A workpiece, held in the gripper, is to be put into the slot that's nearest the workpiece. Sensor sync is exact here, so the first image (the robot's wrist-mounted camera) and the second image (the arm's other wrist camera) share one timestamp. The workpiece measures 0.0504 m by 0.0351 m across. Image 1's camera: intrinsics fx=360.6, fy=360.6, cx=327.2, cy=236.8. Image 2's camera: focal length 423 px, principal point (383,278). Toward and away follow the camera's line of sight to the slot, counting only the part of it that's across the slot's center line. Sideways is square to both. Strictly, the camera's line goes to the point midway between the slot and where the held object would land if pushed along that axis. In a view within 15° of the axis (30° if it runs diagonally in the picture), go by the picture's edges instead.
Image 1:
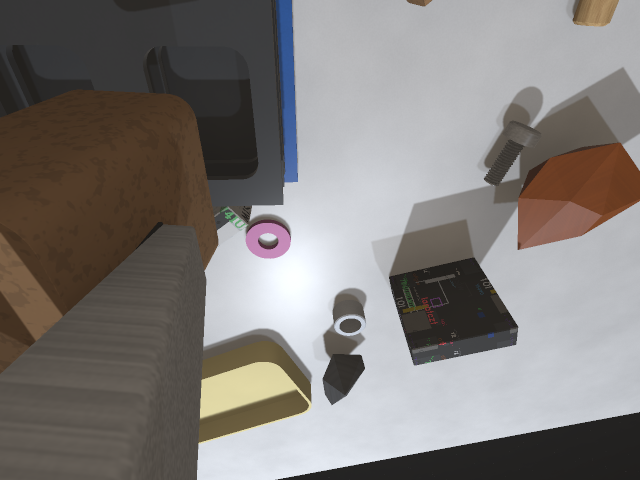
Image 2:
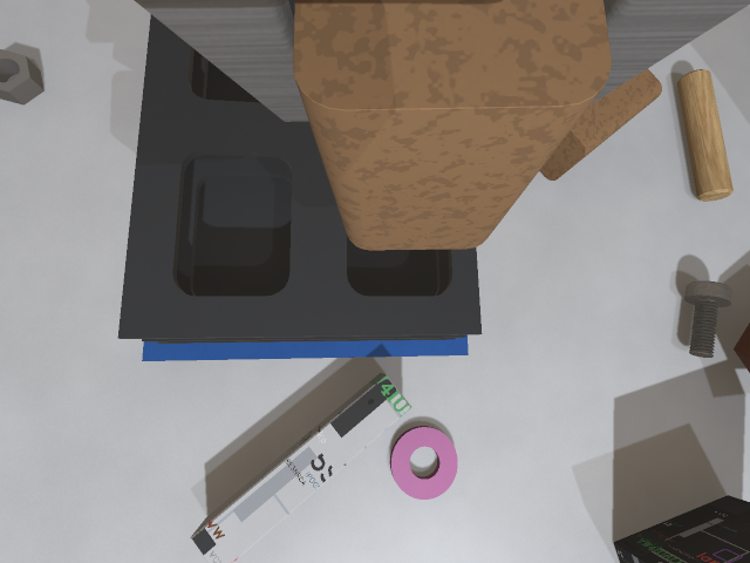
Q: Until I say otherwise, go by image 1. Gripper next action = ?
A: Tilt the workpiece's back end 8° right, pivoting on its leading end. Shift the workpiece 5.0 mm right. Then guide it straight in.
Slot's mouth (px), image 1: (205,120)
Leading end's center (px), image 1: (149,182)
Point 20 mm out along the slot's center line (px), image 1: (194,137)
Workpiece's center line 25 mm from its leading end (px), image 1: (98,230)
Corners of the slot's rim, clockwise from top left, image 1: (137,46), (246,46), (260,179), (172,180)
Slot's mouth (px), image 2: (399,224)
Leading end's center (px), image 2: (416,152)
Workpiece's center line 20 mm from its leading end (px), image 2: (421,104)
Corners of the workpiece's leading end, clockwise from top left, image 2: (346,65), (480,62), (492,248), (345,250)
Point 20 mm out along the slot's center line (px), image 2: (408,205)
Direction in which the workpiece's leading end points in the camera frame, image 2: [0.01, 0.20, 0.98]
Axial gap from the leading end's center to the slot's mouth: 55.9 mm
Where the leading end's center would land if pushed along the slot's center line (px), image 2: (386,224)
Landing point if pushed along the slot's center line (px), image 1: (193,120)
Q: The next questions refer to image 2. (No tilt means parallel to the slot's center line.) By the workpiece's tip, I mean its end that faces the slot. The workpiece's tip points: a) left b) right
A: b
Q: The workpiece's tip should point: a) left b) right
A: a
